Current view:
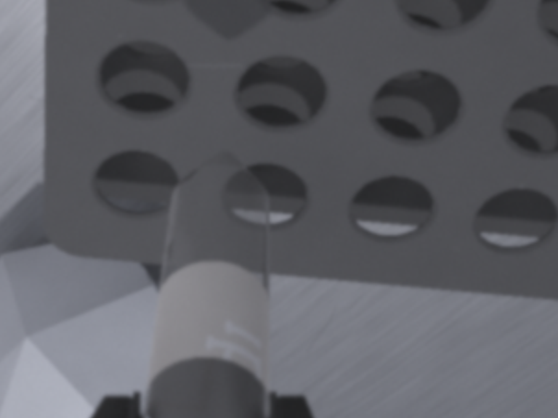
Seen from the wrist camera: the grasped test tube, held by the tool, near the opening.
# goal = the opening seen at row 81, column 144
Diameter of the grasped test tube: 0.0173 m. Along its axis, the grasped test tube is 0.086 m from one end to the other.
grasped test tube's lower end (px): (223, 160)
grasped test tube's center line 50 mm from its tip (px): (211, 336)
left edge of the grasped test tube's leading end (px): (212, 158)
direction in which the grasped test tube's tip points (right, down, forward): [-0.01, -0.49, 0.87]
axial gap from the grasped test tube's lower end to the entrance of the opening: 27.3 mm
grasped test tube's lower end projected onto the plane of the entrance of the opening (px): (228, 75)
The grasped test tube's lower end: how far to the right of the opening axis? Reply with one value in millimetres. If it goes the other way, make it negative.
17.1
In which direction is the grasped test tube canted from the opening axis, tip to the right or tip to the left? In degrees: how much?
right, 1°
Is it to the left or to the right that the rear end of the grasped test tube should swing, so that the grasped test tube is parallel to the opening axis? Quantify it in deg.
right, 1°
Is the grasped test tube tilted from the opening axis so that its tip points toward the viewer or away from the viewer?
away
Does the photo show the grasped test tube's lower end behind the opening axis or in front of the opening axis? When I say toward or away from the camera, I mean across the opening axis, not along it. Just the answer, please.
in front
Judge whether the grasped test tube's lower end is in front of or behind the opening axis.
in front
